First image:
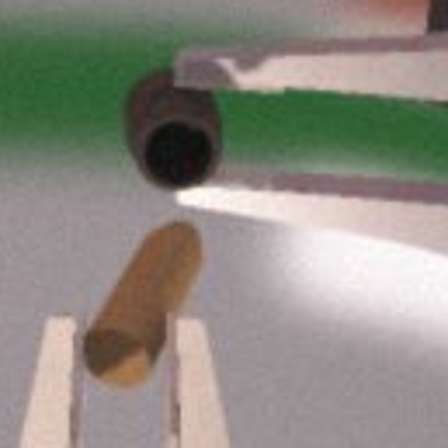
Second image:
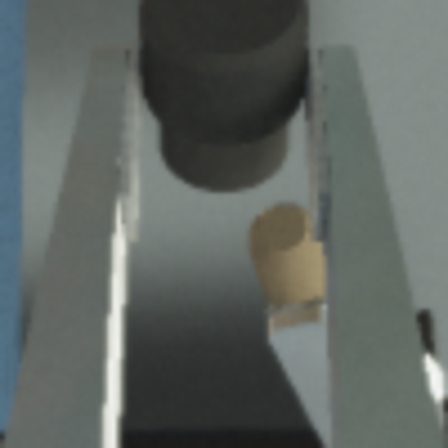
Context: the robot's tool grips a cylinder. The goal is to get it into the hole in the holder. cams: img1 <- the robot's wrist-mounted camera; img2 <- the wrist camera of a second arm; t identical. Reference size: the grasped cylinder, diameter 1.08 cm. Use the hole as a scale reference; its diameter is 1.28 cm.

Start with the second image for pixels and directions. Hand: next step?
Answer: Swing the cylinder's back end 5° to the left and 21° nearer to the camera, pivoting on its tip. Shift the cylinder 8 mm to the left and 1 mm nearer to the camera. Then slide it straight in.
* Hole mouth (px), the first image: (178, 152)
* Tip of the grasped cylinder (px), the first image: (182, 236)
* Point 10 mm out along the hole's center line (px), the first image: (183, 174)
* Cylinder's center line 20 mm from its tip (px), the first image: (145, 303)
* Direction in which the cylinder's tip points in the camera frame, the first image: [0.36, -0.58, 0.73]
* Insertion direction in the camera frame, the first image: [0.00, -0.52, 0.85]
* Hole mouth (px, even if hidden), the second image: (223, 144)
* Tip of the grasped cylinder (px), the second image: (283, 227)
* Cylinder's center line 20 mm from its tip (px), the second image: (291, 263)
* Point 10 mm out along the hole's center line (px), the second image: (223, 194)
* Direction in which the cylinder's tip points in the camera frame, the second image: [-0.11, -0.41, -0.91]
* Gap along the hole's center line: 18 mm
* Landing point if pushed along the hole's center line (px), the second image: (288, 141)
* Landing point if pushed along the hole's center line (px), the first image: (174, 192)
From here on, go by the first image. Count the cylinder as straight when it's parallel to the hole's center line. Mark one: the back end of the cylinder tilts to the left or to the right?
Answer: left
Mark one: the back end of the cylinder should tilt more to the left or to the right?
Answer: right
